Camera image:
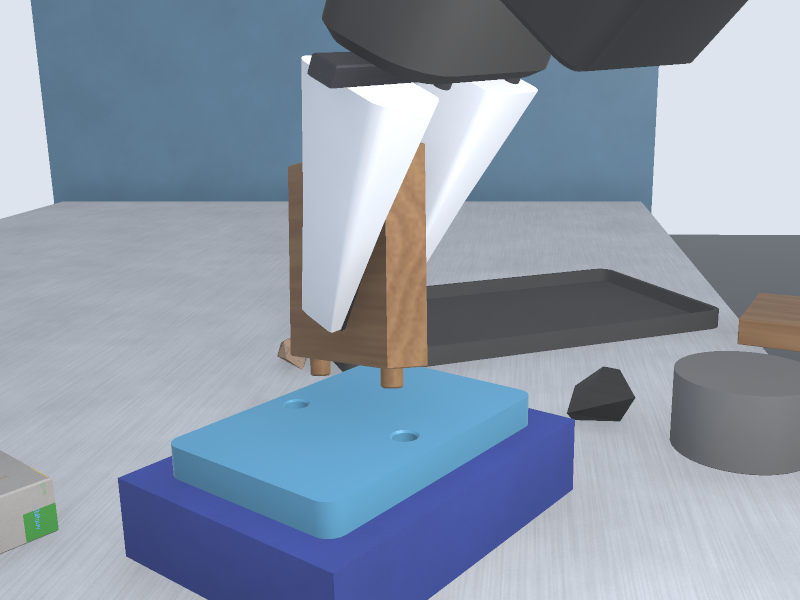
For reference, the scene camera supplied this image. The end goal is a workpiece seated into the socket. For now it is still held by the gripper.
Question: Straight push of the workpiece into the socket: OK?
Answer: No. Swing the workpiece's upper end 13.2 degrees closer to the camera, pivoting on its bottom. Twist it 18.6 degrees counterclockwise, as seen from its upper end. Move the workpiece 2.4 mm left and 4.4 mm closer to the camera. Then slide it straight in.
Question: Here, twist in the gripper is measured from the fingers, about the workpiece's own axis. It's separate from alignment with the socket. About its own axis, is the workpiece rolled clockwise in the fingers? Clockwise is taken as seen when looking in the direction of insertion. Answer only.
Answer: Yes
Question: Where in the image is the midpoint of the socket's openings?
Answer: (347, 419)
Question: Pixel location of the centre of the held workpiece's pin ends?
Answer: (353, 381)
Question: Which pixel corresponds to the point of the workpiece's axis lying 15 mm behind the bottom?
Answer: (353, 335)
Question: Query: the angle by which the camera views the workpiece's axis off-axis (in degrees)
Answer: 83.8
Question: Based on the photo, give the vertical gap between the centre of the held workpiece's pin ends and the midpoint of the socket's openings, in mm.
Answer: 11.5
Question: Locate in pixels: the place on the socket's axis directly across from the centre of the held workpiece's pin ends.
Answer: (346, 385)
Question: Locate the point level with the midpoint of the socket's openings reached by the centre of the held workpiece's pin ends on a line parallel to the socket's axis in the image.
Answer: (354, 413)
